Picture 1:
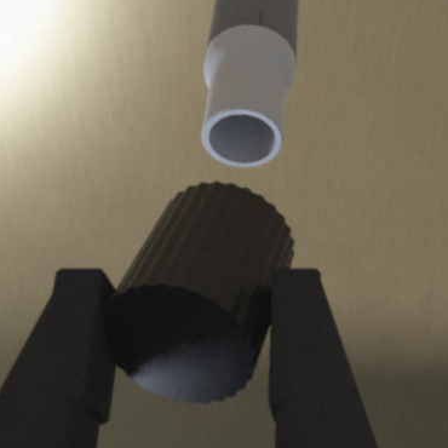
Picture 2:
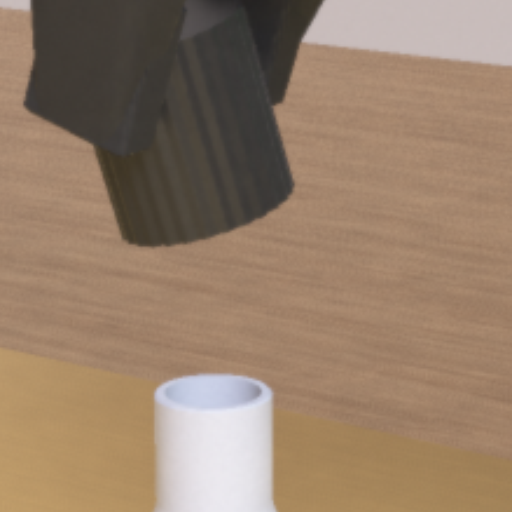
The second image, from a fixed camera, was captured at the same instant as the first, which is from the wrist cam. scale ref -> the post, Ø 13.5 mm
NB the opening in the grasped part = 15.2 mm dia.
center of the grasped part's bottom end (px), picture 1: (227, 238)
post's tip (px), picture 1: (242, 139)
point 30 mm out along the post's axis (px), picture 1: (226, 288)
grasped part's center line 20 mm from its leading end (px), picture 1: (180, 339)
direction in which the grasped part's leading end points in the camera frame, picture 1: [0.20, -0.47, 0.86]
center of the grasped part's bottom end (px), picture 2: (207, 209)
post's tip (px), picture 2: (213, 391)
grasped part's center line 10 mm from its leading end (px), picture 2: (182, 124)
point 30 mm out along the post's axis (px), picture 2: (209, 130)
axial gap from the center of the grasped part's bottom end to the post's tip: 21.2 mm
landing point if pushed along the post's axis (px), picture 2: (209, 392)
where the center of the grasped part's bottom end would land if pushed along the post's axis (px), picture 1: (238, 139)

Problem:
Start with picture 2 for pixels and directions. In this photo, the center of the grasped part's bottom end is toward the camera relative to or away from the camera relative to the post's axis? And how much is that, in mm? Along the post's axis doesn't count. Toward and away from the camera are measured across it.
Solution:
toward, 0.4 mm

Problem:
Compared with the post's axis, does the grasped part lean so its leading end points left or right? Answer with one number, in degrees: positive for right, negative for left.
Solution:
15

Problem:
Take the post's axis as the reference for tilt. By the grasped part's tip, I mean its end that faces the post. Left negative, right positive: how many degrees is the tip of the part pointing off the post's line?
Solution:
15°

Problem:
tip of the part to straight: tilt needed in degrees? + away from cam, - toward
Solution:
-4°

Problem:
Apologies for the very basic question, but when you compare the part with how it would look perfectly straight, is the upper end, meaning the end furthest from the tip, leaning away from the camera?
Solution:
No

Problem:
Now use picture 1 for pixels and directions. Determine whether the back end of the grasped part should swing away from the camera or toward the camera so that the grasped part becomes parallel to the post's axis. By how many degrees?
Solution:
away, 9 degrees

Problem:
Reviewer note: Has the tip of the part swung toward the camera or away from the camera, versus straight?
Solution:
The tip has swung 9° away from the camera.
